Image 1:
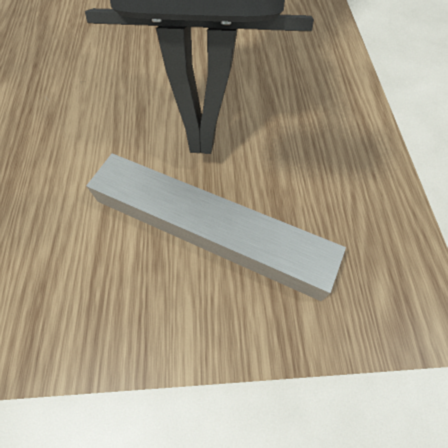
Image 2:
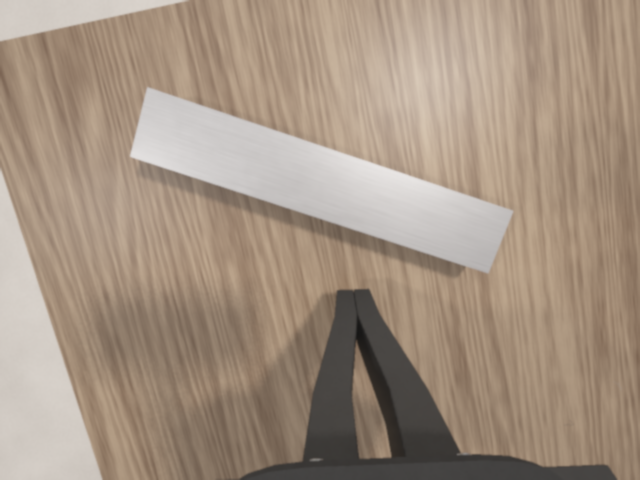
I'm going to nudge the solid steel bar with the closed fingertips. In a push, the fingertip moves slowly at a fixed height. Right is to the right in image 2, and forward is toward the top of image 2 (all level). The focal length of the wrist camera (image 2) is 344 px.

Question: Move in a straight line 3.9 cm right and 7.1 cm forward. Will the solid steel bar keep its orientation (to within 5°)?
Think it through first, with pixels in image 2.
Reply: The push goes from (352, 303) to (446, 143).
In image 2, it goes mostly up.
The center of mass is at (324, 184).
The push's line passes right of the center of mass.
Pushing up, right of the center of mass, turns it counterclockwise.
Answer: No.

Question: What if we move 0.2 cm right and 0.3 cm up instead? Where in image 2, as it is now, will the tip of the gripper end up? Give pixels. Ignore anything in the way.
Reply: (357, 305)

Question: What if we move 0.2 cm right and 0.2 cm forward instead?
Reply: (356, 298)
